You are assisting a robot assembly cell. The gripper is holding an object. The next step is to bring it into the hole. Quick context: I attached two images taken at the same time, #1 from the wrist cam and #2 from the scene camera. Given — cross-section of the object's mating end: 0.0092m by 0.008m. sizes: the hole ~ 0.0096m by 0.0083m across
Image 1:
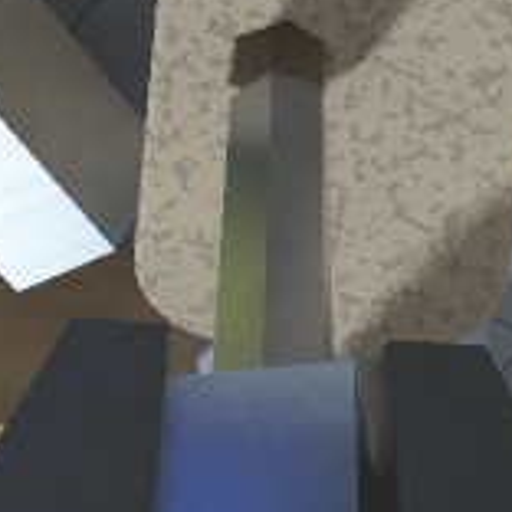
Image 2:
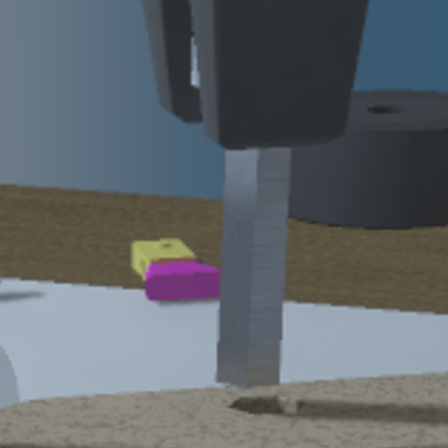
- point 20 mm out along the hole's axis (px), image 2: (266, 251)

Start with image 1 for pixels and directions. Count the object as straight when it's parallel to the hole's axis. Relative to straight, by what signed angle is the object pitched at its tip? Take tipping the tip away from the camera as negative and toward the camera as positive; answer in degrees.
-3°
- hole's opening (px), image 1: (281, 65)

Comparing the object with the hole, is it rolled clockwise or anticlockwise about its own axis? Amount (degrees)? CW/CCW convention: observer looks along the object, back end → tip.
15° anticlockwise

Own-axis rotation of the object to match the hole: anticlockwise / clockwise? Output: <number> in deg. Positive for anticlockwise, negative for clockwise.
-15
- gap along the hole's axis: 3.6 mm
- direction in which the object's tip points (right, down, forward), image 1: [0.06, -0.54, 0.84]
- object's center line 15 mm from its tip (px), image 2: (253, 264)
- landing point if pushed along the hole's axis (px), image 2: (248, 406)

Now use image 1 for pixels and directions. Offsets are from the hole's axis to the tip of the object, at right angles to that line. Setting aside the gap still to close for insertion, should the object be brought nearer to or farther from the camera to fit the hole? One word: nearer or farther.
nearer
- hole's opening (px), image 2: (267, 405)
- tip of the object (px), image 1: (280, 114)
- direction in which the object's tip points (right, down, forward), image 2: [-0.03, 0.97, 0.24]
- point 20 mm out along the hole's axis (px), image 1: (276, 223)
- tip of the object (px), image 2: (248, 379)

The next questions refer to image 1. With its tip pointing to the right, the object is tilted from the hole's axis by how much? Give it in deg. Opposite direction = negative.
0
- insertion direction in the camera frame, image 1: [0.06, -0.59, 0.81]
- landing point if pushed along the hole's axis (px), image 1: (280, 88)

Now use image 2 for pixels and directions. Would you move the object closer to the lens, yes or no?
No

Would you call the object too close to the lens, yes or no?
Yes
